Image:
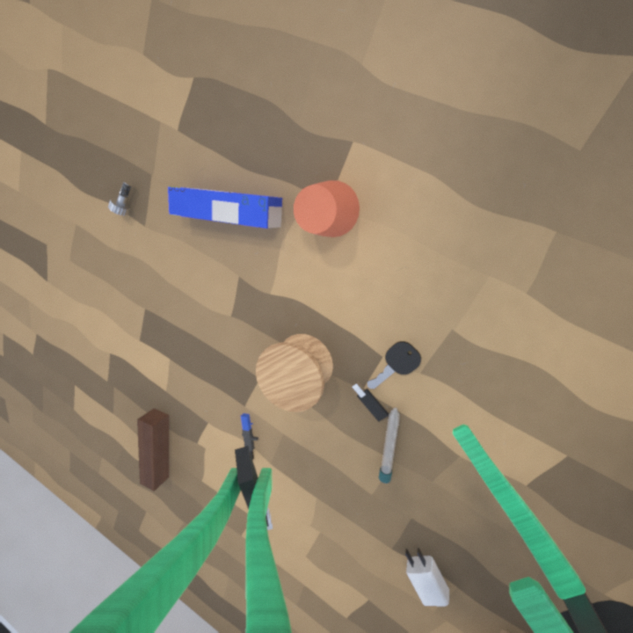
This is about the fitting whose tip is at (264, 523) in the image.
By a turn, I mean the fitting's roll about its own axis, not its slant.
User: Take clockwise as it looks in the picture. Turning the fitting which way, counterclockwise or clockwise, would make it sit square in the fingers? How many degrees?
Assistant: Clockwise, 16.4 deg
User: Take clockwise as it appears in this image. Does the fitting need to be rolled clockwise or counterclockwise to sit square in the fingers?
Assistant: Clockwise
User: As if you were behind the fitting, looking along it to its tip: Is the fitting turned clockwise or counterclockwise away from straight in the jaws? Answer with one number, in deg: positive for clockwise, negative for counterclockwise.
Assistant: -16.4
